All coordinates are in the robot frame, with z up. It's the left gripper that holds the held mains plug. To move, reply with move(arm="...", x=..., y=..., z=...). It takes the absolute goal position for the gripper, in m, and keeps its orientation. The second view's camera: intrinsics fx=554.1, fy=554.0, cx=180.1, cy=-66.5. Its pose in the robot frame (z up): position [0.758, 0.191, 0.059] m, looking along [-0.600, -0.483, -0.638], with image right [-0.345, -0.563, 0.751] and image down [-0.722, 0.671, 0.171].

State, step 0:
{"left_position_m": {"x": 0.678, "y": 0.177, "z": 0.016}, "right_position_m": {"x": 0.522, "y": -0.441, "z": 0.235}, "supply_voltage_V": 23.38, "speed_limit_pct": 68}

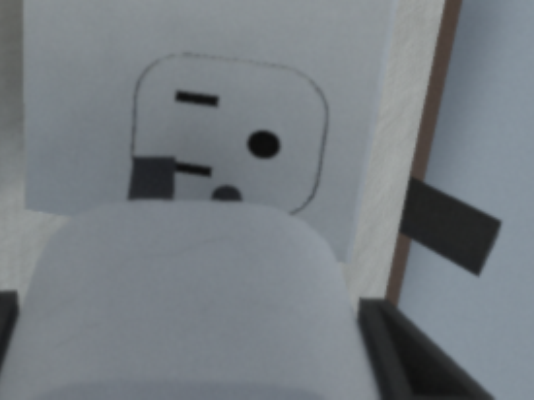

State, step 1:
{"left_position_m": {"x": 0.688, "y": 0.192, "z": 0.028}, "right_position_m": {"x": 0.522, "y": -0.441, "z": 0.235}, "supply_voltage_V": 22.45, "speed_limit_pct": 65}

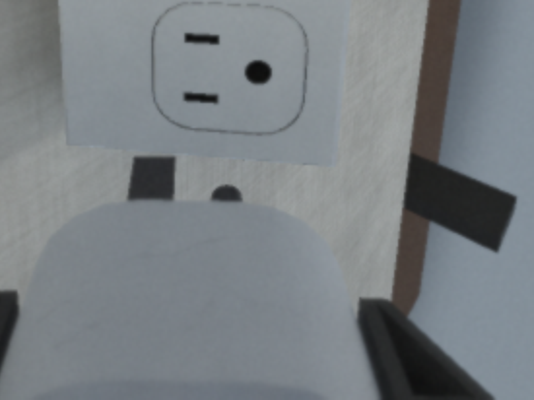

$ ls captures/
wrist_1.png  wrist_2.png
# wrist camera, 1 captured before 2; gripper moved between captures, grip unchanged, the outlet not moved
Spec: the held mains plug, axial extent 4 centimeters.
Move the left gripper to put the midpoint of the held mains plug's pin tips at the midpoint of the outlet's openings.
move(arm="left", x=0.682, y=0.168, z=0.018)

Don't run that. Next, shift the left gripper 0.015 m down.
move(arm="left", x=0.688, y=0.192, z=0.013)

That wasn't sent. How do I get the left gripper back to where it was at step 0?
move(arm="left", x=0.678, y=0.177, z=0.016)
